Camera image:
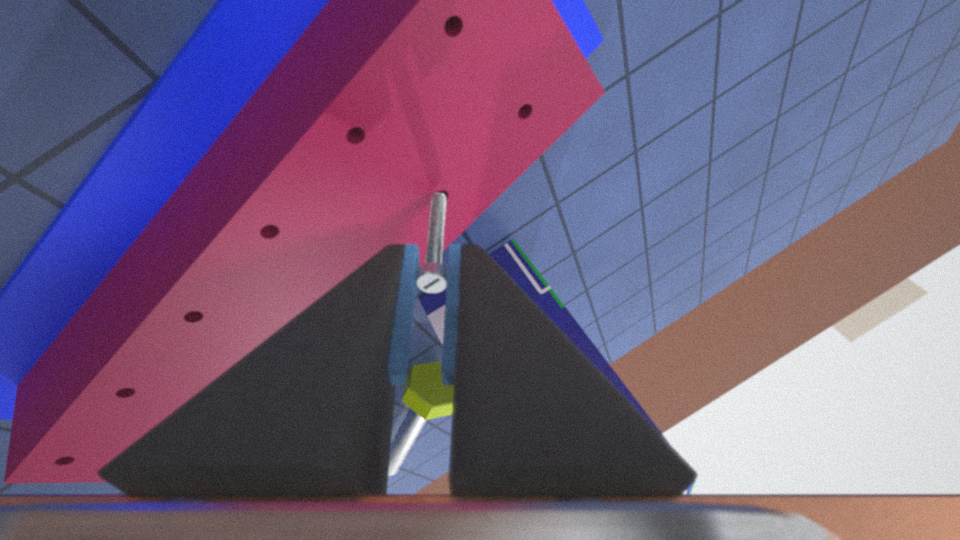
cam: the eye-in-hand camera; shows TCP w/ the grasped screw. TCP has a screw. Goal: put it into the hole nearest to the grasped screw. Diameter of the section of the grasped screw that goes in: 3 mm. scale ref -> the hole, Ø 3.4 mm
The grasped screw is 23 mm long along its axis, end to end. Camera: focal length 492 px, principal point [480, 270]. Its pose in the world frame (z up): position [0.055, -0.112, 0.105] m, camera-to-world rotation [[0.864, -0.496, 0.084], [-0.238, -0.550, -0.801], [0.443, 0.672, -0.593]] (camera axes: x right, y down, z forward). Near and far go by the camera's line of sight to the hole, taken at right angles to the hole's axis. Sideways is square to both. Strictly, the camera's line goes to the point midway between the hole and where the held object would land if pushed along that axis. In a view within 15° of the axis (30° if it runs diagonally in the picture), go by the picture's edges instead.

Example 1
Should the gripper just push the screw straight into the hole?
Not yet. Swing the screw's rear end 24° right and 12° away from the camera, pivoting on its tip. Shift the screw 2.1 mm away from the camera. Then slide it straight in.
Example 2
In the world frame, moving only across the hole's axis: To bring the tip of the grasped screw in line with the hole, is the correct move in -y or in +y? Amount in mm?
2.0 mm -y
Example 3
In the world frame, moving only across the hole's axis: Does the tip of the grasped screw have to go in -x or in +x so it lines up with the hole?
+x
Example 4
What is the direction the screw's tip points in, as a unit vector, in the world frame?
[0.42, -0.14, -0.90]
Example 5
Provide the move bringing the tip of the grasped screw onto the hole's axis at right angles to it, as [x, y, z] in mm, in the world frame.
[0.7, -2.0, 0.0]
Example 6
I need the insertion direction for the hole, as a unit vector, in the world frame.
[0.00, 0.00, -1.00]
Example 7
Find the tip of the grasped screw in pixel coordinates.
[439, 197]
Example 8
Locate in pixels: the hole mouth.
[441, 196]
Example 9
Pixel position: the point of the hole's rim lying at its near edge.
[437, 192]
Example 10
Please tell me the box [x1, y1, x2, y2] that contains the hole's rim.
[433, 190, 448, 203]
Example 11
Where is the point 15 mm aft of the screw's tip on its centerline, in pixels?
[434, 249]
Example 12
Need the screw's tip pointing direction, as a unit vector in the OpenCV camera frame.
[0.00, -0.74, 0.68]
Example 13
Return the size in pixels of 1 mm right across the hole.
4.7
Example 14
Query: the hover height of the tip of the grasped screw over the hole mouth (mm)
2.1
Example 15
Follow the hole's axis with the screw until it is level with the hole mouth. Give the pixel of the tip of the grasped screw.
[435, 192]
